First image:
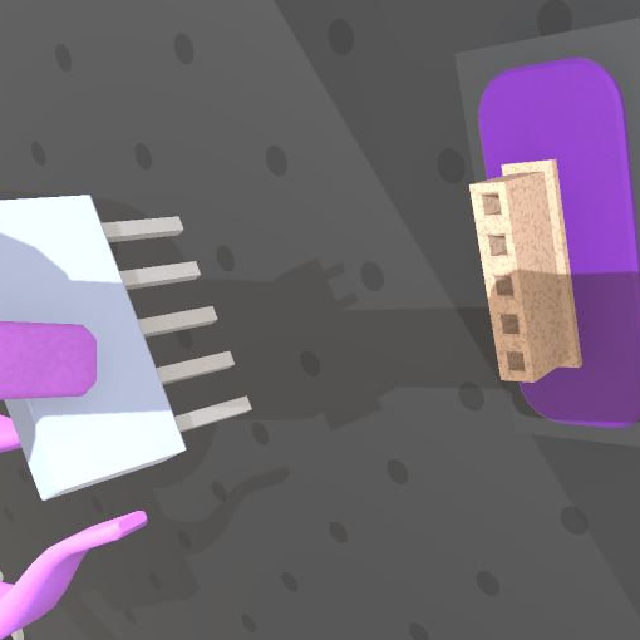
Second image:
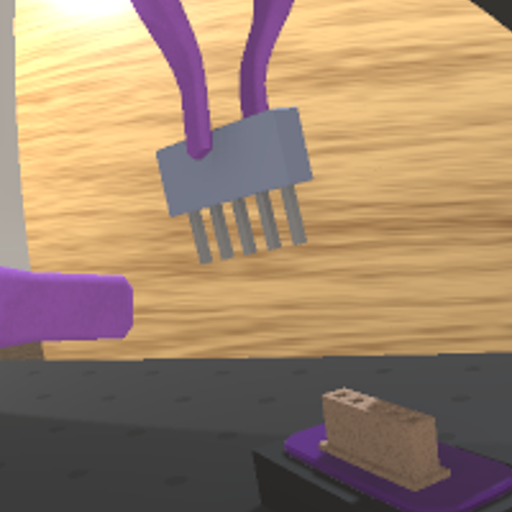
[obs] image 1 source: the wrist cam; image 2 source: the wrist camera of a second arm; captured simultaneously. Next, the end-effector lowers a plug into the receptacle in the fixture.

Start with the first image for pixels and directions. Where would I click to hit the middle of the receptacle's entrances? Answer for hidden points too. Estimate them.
(502, 286)
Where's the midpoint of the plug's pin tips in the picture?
(212, 314)
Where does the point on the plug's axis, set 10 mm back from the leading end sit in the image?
(152, 326)
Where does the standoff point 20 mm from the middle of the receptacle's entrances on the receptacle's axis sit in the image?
(440, 315)
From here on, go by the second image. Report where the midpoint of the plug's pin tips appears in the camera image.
(250, 254)
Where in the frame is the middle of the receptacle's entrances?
(374, 405)
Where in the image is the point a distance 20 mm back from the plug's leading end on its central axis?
(231, 173)
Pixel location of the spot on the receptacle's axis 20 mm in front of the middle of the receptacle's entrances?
(367, 333)
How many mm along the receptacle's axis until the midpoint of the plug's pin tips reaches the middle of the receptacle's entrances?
44.5 mm
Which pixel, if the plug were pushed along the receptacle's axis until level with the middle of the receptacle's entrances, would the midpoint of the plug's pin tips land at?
(272, 428)
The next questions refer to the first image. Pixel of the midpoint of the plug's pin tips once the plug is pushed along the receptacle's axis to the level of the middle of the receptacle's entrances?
(389, 255)
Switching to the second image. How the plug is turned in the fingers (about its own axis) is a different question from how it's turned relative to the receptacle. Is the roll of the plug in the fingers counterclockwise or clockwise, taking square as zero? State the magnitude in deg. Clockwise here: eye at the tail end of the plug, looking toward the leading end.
Counterclockwise, 19.5°
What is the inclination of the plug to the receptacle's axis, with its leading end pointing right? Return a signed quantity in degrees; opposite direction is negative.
+8.7
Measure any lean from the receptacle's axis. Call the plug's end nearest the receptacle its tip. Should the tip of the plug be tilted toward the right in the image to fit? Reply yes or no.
no
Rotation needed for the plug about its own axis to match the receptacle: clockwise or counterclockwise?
Clockwise
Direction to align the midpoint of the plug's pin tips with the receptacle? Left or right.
Right
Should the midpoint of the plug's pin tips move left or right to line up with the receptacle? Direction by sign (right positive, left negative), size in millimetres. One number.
+27.5
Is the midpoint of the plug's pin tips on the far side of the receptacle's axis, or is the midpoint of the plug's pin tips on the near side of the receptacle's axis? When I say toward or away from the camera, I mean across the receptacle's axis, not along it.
Near side
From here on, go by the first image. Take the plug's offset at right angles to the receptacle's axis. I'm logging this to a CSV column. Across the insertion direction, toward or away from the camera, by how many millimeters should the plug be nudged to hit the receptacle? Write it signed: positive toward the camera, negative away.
25.1
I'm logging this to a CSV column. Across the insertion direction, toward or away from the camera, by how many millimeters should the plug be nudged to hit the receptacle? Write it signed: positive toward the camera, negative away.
25.1
